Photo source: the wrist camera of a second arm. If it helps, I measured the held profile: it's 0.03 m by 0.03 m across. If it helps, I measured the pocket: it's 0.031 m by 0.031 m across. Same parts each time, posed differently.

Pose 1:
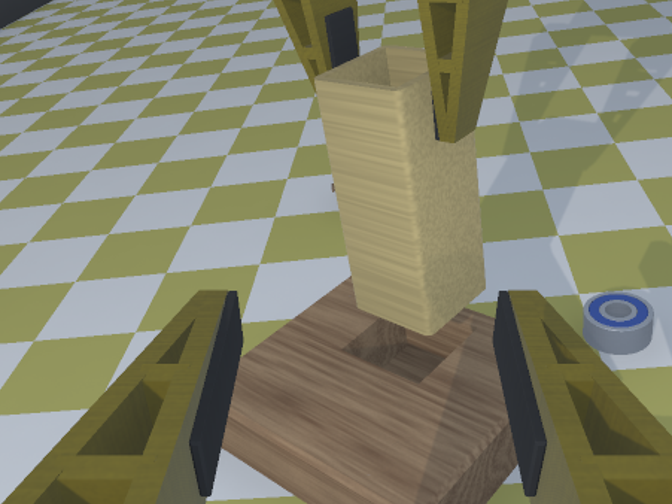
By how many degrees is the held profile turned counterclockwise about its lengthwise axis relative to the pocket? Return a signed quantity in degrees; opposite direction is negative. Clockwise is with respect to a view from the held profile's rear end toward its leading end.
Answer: -1
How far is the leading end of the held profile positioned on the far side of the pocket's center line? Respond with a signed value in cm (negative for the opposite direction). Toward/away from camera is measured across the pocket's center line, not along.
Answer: 0.36
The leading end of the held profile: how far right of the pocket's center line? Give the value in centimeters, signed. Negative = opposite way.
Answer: 0.55
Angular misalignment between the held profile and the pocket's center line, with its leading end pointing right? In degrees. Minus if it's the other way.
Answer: 0
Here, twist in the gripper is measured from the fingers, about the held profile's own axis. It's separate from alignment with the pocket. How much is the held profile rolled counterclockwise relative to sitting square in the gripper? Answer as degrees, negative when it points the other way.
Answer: -3
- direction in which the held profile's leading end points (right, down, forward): [0.15, 0.84, 0.52]
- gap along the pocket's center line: 1.31 cm

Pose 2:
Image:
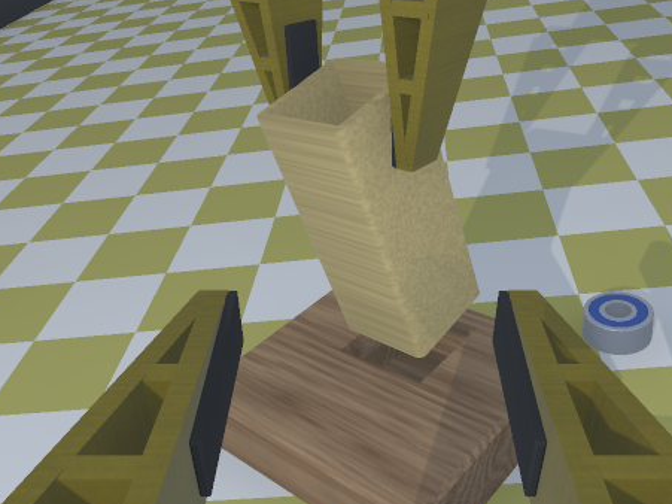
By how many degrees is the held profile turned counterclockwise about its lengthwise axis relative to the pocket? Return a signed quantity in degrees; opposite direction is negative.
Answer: -2
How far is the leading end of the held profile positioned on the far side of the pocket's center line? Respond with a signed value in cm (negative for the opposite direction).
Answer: -0.62
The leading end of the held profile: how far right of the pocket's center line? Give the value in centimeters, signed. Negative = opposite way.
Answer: 0.25
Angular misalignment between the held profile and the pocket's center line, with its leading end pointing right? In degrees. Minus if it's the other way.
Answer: 9
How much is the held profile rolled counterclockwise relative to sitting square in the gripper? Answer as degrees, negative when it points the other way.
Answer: -3
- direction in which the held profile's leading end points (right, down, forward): [0.29, 0.75, 0.60]
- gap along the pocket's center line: 1.57 cm

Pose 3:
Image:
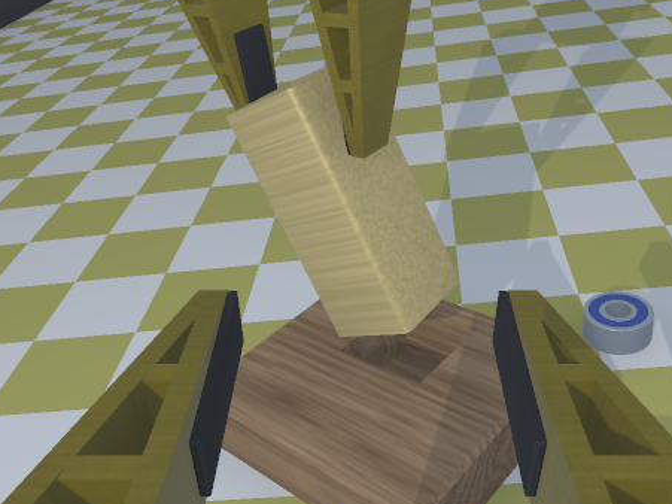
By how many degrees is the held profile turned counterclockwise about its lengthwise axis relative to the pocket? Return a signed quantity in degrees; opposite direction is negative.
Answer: 5
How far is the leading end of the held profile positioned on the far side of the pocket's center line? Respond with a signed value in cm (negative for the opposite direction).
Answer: -0.21
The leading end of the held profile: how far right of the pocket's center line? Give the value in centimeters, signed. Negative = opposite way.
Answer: -0.18
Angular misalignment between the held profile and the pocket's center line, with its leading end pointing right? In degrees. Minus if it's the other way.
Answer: 16
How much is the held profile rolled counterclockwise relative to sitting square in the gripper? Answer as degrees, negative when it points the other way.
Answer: 5
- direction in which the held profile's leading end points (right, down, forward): [0.42, 0.86, 0.29]
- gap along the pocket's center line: 1.40 cm

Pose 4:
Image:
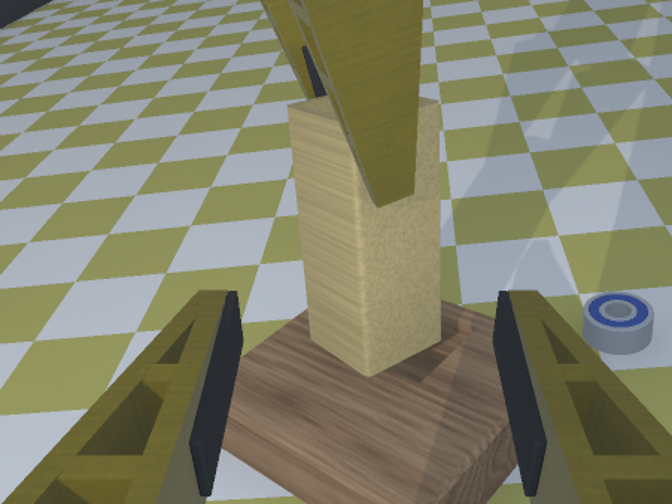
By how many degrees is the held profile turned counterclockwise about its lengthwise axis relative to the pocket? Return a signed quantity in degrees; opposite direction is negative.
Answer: -10
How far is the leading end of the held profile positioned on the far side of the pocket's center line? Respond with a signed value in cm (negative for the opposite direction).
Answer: -0.38
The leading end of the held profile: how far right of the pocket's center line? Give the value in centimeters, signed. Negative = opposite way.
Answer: -1.05
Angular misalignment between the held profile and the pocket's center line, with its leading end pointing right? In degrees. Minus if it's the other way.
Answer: -5
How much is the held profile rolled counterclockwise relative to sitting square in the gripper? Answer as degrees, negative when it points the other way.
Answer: 20
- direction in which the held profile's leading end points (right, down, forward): [0.05, 0.90, 0.44]
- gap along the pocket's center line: 0.53 cm
